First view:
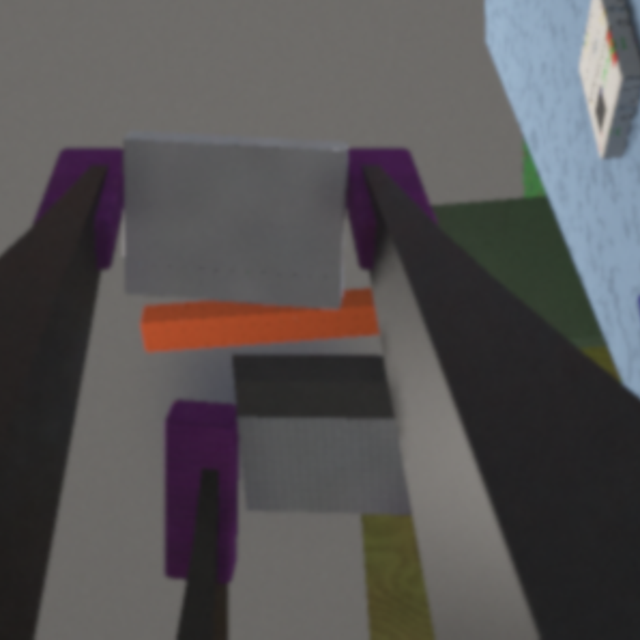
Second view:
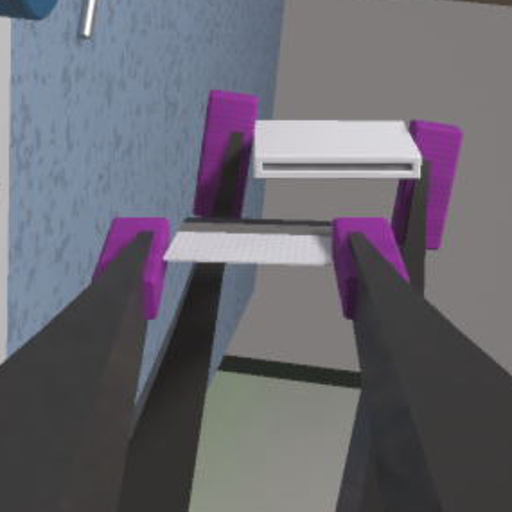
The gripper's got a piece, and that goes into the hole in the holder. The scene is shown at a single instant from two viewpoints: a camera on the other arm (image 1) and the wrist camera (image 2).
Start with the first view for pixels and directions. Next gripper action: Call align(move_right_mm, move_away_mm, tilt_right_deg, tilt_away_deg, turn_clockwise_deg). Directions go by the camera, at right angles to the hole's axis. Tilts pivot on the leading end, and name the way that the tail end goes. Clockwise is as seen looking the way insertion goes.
align(-14.2, 10.8, -5, -6, 0)
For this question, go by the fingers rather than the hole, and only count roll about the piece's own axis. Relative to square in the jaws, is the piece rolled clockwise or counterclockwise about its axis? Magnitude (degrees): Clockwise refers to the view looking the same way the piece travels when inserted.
0°
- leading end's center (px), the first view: [329, 356]
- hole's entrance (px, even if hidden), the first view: [233, 296]
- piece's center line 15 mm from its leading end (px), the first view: [335, 446]
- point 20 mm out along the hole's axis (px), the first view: [230, 419]
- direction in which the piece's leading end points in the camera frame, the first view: [-0.08, -0.94, -0.34]
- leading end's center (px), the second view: [258, 220]
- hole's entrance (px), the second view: [337, 167]
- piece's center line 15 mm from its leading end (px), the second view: [251, 242]
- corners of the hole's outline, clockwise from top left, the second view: [262, 163], [412, 164], [411, 171], [262, 171]
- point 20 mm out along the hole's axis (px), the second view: [347, 204]
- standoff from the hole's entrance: 4 mm
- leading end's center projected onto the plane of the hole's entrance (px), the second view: [258, 213]
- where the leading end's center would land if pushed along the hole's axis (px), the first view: [330, 330]
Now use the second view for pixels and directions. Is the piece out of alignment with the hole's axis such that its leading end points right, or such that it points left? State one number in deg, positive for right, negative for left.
4
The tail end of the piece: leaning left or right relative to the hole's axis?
left
